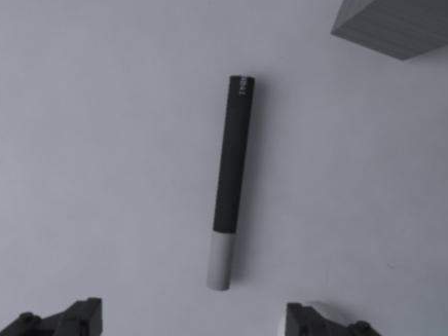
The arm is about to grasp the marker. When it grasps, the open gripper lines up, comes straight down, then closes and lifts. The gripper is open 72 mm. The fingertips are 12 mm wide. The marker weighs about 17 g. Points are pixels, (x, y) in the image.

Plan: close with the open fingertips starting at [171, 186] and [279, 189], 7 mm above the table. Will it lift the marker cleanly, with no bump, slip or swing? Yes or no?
Yes
